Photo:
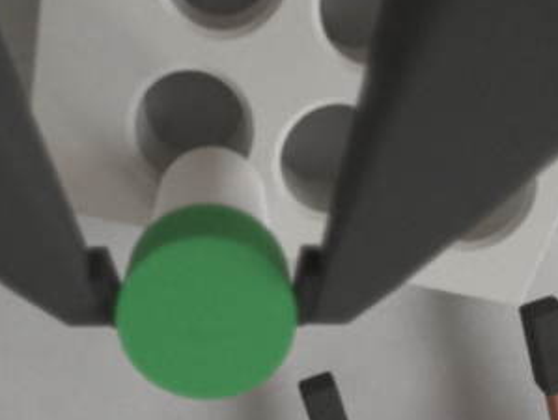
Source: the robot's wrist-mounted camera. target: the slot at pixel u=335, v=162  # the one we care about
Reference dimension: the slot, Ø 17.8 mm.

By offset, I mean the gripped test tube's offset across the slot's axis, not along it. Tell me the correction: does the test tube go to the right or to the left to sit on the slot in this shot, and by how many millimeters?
To the right, 20.8 millimeters
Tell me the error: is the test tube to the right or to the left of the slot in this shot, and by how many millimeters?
To the left, 20.8 millimeters
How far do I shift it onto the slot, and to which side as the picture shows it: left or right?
20.8 mm to the right
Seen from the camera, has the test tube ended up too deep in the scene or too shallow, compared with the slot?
Too deep
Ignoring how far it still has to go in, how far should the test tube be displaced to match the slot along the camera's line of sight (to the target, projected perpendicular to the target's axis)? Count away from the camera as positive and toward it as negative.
-1.7 mm
